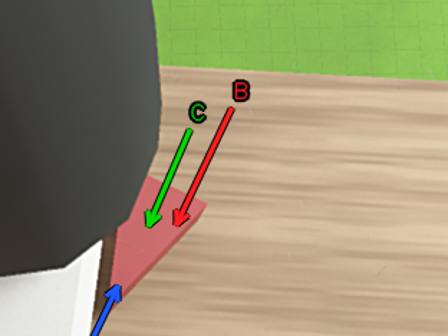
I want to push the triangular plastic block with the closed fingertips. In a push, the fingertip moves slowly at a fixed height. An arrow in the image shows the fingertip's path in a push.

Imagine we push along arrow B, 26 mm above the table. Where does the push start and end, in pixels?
From [231, 109] to [176, 223]

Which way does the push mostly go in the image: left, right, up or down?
down

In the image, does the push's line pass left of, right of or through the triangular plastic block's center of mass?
Right of it

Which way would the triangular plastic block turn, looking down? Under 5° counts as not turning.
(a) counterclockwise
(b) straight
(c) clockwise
c
